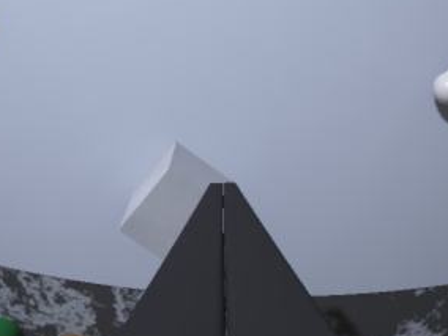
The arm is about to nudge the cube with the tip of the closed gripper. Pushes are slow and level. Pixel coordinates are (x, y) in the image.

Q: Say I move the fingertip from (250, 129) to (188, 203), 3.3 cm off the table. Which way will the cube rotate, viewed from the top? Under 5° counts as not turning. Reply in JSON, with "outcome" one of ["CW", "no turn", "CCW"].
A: {"outcome": "no turn"}
